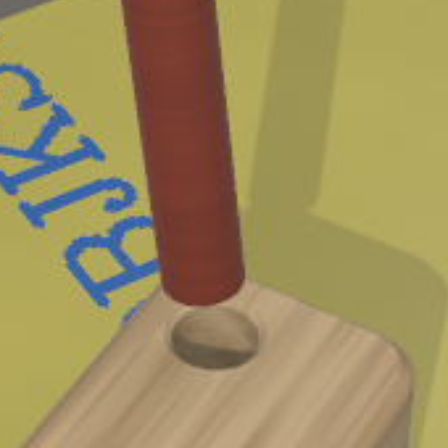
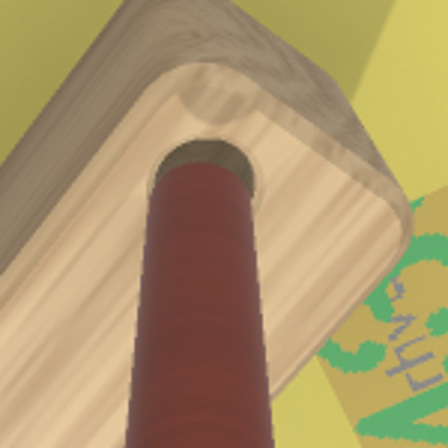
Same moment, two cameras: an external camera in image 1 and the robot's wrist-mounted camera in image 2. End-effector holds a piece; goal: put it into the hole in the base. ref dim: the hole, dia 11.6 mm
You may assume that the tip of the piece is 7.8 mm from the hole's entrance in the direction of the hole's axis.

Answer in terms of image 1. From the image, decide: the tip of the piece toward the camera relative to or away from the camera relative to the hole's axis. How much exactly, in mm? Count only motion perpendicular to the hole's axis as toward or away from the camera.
1.4 mm away
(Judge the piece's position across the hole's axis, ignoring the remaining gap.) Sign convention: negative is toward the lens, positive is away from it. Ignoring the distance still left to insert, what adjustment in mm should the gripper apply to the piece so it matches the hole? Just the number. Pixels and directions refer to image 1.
-1.4
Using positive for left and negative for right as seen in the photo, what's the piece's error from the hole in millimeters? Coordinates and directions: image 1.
+1.7 mm
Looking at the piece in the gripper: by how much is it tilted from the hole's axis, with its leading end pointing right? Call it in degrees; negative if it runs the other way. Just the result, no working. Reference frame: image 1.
+6
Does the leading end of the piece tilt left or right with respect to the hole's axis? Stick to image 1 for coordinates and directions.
right
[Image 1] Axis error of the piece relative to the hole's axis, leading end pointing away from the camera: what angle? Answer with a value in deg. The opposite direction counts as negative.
0
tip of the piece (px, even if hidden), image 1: (203, 282)
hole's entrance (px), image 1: (215, 332)
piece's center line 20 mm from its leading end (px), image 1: (189, 168)
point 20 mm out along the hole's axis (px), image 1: (218, 222)
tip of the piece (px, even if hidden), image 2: (199, 205)
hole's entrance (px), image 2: (205, 188)
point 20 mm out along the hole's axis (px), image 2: (227, 273)
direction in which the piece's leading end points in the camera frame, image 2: [0.00, -0.41, 0.91]
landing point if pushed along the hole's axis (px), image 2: (192, 176)
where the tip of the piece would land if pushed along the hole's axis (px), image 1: (202, 324)
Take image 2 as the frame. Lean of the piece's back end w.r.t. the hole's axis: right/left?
left
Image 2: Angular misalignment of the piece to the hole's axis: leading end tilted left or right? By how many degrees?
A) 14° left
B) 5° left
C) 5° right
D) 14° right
C
